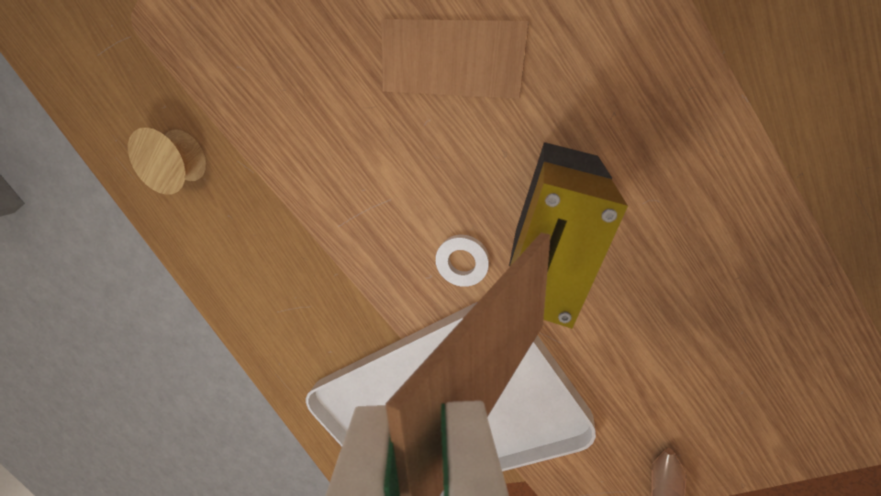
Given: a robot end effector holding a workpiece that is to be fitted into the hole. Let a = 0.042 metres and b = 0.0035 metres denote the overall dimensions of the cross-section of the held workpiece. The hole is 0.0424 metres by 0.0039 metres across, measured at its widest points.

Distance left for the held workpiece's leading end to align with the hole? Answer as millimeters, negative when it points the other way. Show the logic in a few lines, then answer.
Tip at [542, 281], hole at [546, 262]
Gap along the axis ≈ 20.7 mm
Pushed straight in, it lands at [542, 259]
Its miss has a component of 3.8 px left
Scale that way ≈ 2.34 px/mm
Offset = 3.8 / 2.34 = 1.6 mm
So: -1.6
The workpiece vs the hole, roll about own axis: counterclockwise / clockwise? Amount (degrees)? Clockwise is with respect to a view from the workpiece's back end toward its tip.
Counterclockwise, 14°
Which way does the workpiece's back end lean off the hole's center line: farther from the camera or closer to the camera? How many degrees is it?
Farther, 2°
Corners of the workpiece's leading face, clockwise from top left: [541, 232], [550, 234], [543, 325], [534, 323]
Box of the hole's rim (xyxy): [527, 218, 567, 302]
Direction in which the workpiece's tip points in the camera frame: [0.53, -0.40, 0.74]
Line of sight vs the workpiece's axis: 35°
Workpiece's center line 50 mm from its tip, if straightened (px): [540, 367]
